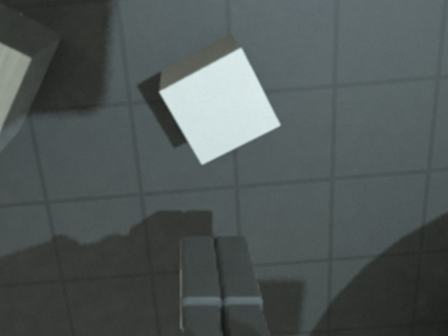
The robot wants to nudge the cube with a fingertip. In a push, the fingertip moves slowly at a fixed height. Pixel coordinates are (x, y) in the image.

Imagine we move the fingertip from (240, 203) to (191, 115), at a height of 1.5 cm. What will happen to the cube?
It slides, and turns clockwise by about 30° (seen from above).
